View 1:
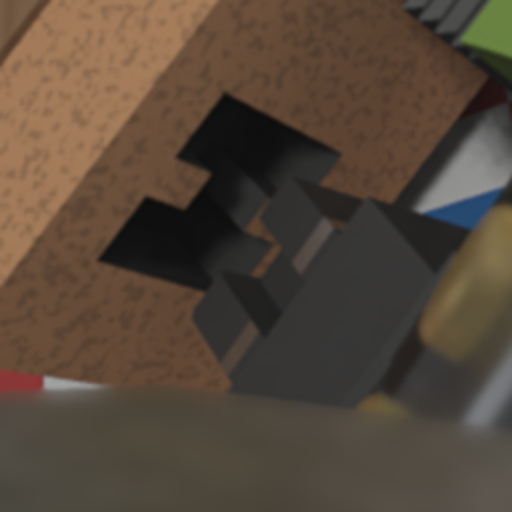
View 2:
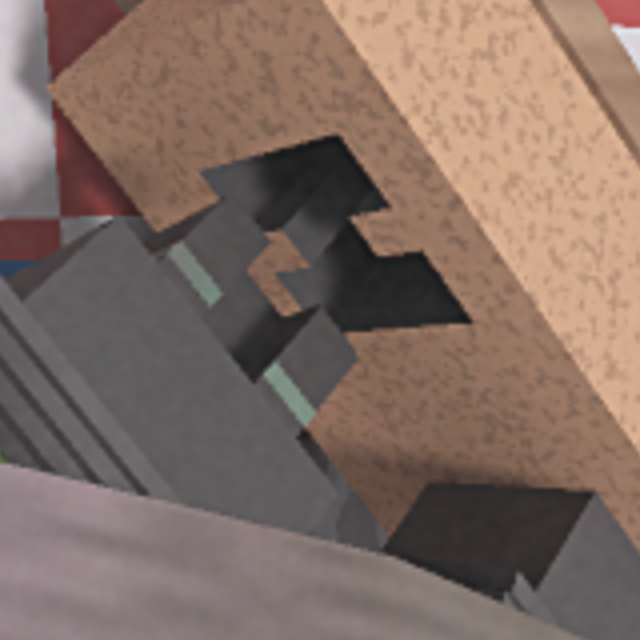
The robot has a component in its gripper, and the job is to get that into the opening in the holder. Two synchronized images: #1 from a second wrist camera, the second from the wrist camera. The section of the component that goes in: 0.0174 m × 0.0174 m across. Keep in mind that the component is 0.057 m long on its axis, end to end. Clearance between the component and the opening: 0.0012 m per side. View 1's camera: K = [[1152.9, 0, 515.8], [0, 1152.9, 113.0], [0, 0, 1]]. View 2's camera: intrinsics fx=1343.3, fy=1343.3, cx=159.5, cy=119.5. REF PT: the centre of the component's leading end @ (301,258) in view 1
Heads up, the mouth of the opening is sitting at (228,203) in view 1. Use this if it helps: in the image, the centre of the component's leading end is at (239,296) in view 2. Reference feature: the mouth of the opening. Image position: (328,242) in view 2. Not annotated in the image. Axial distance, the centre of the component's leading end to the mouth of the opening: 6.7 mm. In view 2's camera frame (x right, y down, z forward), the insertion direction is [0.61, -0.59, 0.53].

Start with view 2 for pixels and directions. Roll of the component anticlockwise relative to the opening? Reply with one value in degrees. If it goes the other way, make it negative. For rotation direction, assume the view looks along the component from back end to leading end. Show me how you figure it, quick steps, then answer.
Across its leading end, its midline runs from (181,223) to (296,370)
Matched to the opening, that would run from (188,220) to (289,371)
So it's rolled about 7° anticlockwise
Answer: 7
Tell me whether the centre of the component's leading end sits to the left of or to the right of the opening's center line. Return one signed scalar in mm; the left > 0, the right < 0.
2.8
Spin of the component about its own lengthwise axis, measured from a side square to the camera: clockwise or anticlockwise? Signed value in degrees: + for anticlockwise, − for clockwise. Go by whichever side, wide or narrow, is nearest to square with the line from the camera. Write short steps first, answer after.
Across its leading end, its midline runs from (181,223) to (296,370)
Square to the camera, that would run from (170,231) to (309,363)
So it's rolled about 14° clockwise
Answer: -14
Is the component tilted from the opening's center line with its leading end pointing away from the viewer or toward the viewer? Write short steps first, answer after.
If it were straight, the component would be seen about 61° from end-on
It's seen about 55° from end-on
Its back end leans 61 - 55 = 6° toward the viewer, so its leading end points away from the viewer
Answer: Away
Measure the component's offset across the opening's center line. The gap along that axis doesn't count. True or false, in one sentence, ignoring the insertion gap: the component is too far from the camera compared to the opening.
True, it is too far from the camera.
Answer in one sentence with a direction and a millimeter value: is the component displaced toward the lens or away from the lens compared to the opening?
It is displaced 5.7 mm away from the lens.
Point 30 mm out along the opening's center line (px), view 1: (414,397)
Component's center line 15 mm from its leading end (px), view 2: (134,408)
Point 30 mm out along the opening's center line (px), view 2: (109,502)
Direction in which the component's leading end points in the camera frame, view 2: [0.60, -0.52, 0.61]
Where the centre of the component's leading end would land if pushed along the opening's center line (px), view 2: (282,247)
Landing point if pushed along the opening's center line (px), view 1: (265,221)
